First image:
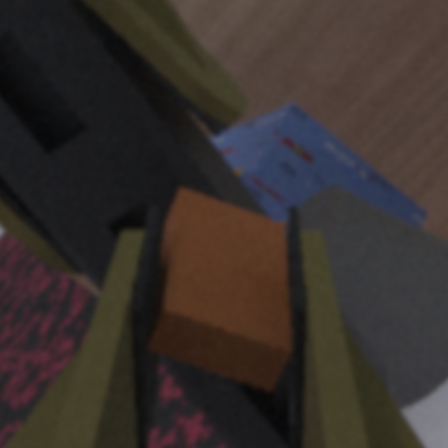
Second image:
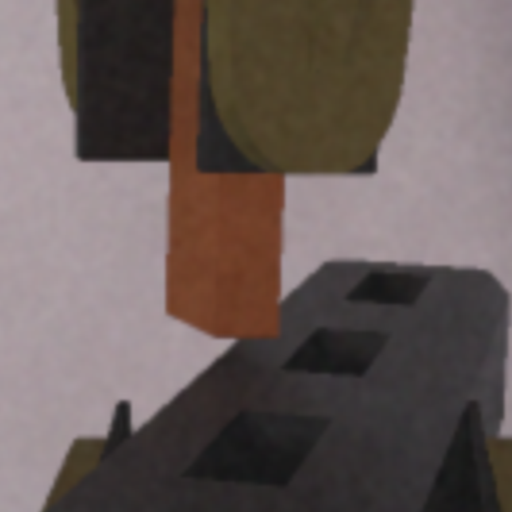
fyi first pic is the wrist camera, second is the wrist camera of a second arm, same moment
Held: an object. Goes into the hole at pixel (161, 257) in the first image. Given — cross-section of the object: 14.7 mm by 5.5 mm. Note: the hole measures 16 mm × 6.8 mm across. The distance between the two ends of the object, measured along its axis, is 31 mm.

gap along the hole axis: 1 mm
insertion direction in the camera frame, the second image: [-0.03, 0.97, 0.24]
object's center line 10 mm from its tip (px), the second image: [223, 207]
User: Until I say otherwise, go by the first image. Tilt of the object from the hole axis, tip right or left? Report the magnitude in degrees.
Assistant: left, 4°
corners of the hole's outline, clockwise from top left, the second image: [317, 327], [393, 333], [362, 376], [278, 370]
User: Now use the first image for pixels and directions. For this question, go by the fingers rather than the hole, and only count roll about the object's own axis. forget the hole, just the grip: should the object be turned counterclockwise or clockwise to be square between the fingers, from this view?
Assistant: counterclockwise
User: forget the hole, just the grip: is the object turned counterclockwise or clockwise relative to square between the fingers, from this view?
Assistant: clockwise
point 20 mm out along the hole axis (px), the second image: [347, 110]
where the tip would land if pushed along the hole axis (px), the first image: [225, 219]
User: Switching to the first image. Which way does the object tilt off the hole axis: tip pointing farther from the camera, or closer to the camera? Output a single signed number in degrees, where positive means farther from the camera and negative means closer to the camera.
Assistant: -3
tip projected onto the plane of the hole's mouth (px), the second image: [218, 339]
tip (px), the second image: [219, 325]
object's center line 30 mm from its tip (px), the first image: [219, 347]
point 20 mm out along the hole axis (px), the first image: [140, 327]
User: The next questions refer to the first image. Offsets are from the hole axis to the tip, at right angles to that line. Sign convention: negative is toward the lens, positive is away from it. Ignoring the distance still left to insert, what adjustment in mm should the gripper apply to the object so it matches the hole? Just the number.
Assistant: 8
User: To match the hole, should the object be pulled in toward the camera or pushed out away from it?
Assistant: Pushed out
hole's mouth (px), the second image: [338, 350]
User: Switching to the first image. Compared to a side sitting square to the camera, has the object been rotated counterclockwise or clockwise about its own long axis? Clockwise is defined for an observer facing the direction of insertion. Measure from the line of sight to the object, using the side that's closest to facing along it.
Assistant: clockwise
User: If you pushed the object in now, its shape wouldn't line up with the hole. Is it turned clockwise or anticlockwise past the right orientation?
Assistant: It's turned anticlockwise past it.
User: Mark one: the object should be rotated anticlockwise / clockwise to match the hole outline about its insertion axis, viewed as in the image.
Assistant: clockwise
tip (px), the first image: [225, 222]
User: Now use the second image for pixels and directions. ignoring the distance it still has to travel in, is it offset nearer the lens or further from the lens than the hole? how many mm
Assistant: further from the lens, 3 mm
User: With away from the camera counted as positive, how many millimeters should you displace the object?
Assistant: -3 mm
